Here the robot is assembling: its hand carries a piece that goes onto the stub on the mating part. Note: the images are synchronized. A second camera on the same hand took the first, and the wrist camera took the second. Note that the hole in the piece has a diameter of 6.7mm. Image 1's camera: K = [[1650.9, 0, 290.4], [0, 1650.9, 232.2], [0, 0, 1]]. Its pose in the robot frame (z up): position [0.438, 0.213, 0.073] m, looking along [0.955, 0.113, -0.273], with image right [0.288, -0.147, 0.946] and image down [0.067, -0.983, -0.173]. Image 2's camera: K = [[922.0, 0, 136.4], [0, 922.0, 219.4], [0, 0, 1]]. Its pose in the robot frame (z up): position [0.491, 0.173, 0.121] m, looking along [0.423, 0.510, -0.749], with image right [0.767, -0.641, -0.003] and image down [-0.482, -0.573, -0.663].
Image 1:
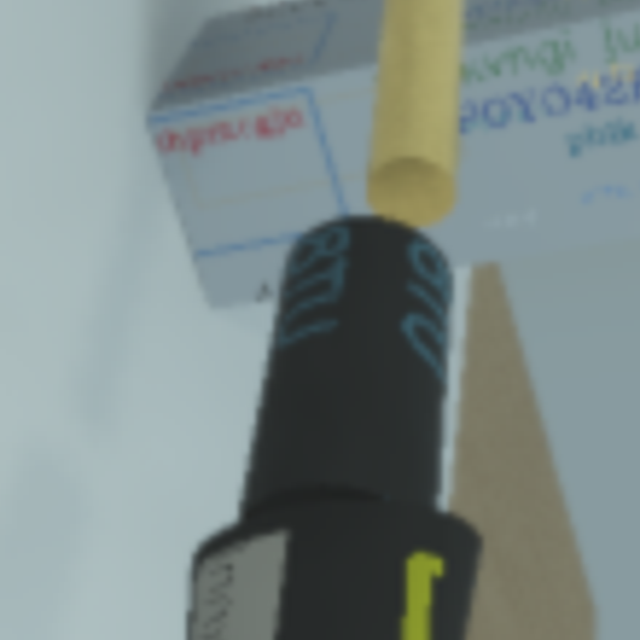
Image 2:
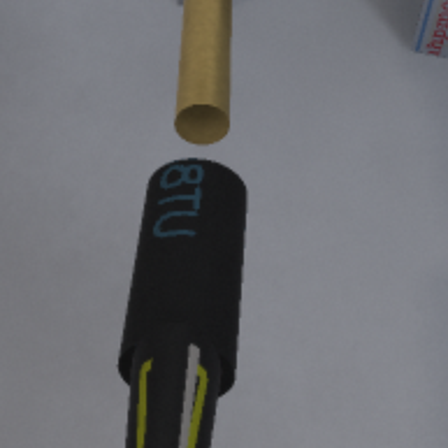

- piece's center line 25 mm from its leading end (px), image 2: (173, 393)
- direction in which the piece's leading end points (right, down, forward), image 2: [0.13, -0.75, 0.65]
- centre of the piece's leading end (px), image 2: (197, 192)
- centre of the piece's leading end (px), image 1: (368, 279)
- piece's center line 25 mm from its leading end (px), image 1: (329, 587)

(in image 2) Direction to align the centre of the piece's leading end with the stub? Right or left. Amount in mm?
0 mm

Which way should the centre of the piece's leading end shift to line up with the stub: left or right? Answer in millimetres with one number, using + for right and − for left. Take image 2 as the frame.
0
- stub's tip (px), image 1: (411, 193)
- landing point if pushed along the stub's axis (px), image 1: (375, 198)
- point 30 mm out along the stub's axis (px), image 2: (191, 350)
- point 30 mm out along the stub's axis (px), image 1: (387, 551)

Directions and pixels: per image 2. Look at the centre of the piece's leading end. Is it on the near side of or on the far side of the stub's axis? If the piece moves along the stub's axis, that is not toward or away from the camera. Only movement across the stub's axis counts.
far side

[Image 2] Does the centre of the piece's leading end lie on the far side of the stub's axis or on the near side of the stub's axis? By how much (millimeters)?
far side, 2 mm

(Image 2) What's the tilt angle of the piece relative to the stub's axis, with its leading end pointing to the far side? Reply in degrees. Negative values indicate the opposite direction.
-0.2

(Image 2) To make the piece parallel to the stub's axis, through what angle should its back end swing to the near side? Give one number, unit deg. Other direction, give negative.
+0.2
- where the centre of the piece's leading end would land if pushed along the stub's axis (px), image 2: (199, 140)

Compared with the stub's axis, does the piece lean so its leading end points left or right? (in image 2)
right

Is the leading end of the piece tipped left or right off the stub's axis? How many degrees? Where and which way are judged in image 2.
right, 2.8°
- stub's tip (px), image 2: (202, 125)
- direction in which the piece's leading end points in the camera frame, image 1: [0.12, -0.62, 0.78]
